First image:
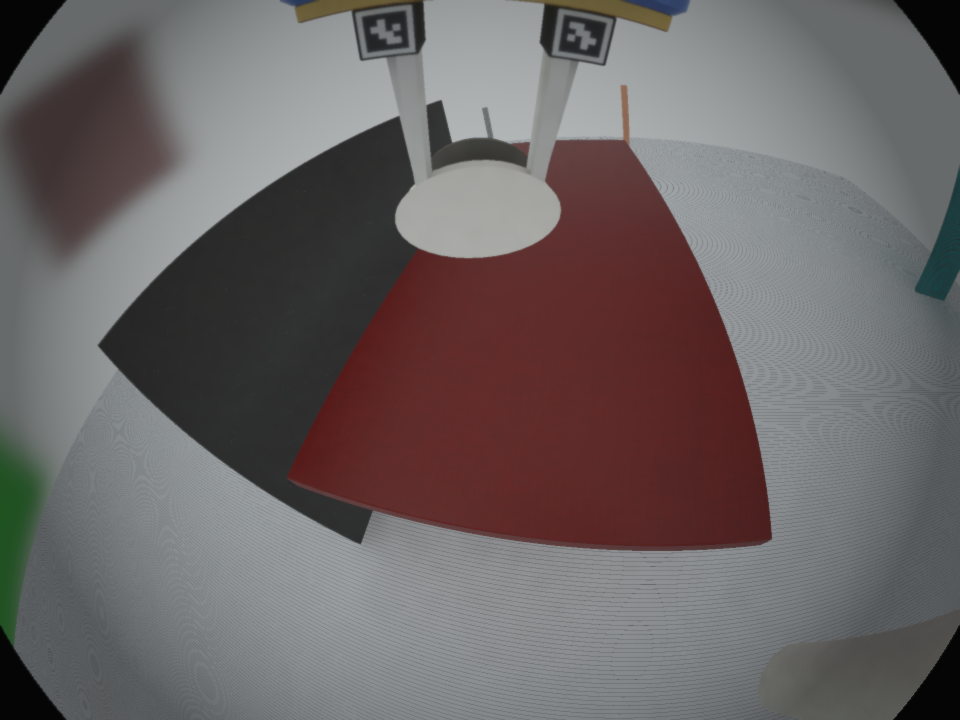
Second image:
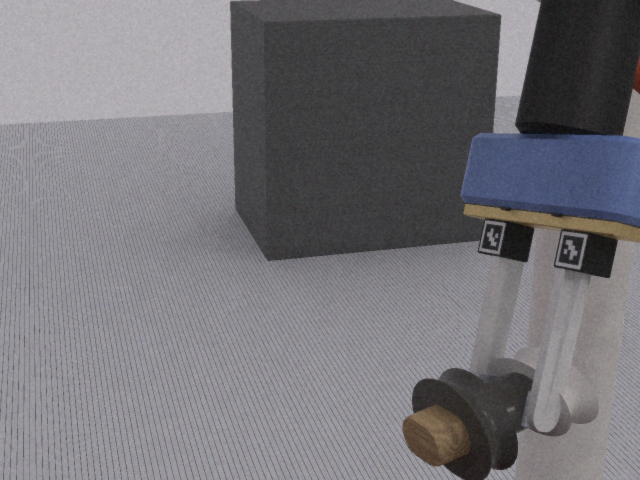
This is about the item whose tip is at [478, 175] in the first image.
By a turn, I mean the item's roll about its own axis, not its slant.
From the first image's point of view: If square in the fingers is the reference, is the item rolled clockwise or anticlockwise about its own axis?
anticlockwise
